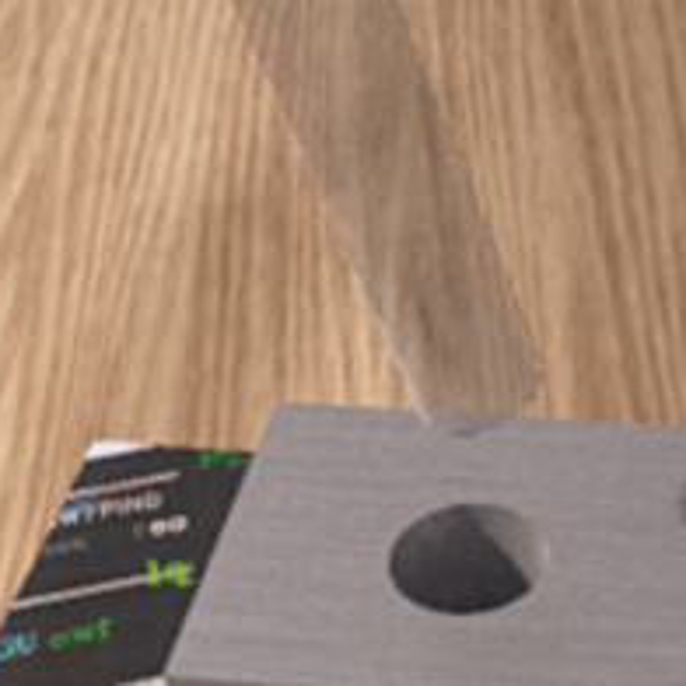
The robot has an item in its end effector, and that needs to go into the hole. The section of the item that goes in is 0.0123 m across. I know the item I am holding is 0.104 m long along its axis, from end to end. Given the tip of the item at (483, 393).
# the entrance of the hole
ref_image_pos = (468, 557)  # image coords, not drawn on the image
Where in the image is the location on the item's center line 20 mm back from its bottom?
(411, 225)

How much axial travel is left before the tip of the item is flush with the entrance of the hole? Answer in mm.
19 mm

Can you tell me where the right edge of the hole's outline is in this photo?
(548, 548)

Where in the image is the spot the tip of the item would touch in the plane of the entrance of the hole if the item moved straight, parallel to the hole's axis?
(497, 540)

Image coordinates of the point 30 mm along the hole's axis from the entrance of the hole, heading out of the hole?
(443, 311)

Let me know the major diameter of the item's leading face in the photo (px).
120 px

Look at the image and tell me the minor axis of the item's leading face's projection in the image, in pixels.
72 px

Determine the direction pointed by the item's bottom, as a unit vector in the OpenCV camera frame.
[0.27, 0.76, 0.60]

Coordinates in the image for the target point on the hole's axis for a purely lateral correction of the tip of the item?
(453, 410)

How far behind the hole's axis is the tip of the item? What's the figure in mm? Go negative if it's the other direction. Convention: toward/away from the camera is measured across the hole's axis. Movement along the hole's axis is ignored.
+2

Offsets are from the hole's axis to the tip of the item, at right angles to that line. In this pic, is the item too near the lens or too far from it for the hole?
Too far

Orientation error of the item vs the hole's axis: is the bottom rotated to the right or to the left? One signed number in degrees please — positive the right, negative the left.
+14

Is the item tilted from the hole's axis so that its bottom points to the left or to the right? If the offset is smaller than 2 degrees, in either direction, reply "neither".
Right

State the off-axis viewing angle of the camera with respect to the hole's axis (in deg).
46 degrees

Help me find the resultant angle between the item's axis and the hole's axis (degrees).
14 degrees
